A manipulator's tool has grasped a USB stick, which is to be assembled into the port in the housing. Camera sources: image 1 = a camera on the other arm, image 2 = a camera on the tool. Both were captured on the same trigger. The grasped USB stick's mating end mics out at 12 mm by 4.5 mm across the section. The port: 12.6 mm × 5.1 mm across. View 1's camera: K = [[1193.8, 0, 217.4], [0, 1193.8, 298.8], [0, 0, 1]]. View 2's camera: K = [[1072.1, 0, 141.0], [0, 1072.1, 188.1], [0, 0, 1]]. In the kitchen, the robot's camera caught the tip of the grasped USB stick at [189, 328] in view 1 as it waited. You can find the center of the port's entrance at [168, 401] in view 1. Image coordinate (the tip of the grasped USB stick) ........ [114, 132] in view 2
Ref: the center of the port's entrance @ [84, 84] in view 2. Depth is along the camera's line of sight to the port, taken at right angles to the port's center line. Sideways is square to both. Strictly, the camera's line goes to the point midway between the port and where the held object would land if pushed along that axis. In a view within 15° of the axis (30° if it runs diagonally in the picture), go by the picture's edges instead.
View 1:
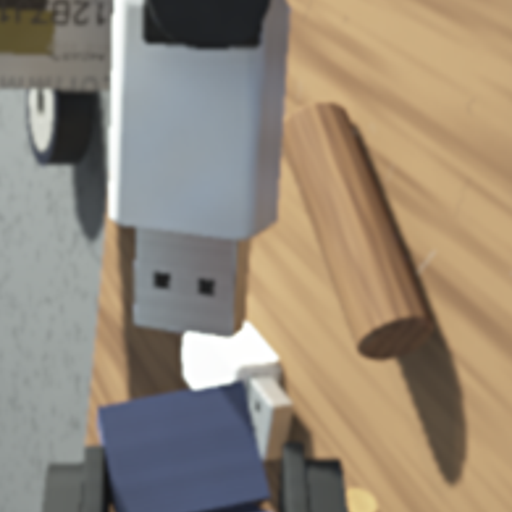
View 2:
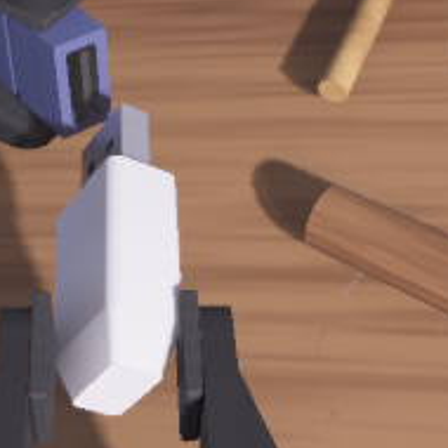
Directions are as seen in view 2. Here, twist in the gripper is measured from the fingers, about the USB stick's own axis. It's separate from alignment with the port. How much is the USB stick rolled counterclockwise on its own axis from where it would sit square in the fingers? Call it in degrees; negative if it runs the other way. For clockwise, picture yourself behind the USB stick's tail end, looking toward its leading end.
-29.5

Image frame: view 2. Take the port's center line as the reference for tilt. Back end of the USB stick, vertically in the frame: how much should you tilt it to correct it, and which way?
33.4°, up

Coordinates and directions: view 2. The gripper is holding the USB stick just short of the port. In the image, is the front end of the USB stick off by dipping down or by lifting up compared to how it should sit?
up

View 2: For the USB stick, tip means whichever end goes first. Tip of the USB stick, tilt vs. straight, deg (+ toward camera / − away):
-12.4°

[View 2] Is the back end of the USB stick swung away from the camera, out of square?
No

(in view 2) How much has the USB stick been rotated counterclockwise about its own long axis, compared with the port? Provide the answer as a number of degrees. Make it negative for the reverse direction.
-29.7

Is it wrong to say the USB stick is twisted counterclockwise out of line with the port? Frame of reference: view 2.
Yes

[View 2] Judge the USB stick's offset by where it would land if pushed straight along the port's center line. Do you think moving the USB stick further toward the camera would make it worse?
No

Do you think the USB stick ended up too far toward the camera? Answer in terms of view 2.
No
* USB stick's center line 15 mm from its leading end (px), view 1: [195, 197]
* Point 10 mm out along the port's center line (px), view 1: [151, 316]
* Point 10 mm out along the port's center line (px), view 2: [122, 116]
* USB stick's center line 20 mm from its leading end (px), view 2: [114, 244]
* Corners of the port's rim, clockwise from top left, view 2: [65, 54], [95, 41], [101, 113], [73, 125]
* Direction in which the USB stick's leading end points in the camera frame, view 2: [-0.02, -0.77, 0.64]
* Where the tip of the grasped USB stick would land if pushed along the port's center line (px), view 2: [84, 107]
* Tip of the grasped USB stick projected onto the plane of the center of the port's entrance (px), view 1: [203, 394]
